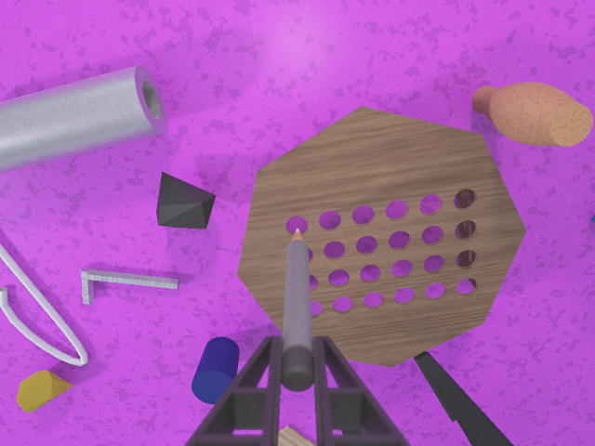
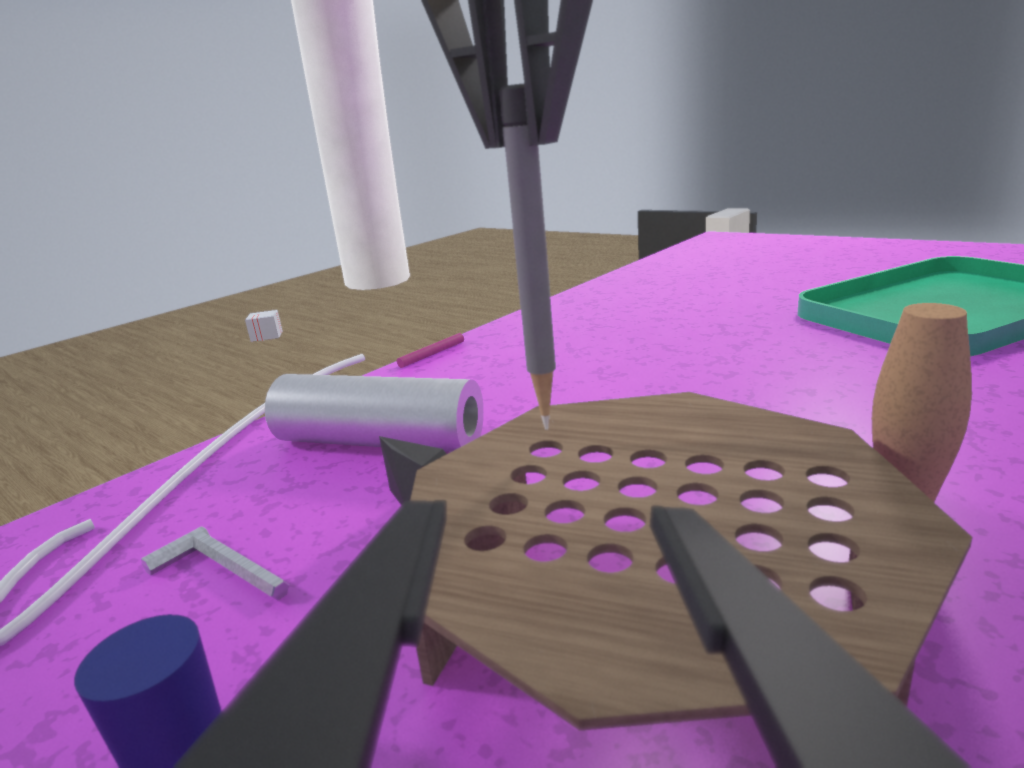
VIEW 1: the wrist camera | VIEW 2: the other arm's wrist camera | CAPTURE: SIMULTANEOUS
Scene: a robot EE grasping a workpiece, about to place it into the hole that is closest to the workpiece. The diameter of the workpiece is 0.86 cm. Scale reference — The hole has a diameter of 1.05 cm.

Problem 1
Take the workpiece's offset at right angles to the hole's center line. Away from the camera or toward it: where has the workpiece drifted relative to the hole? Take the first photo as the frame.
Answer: Toward it
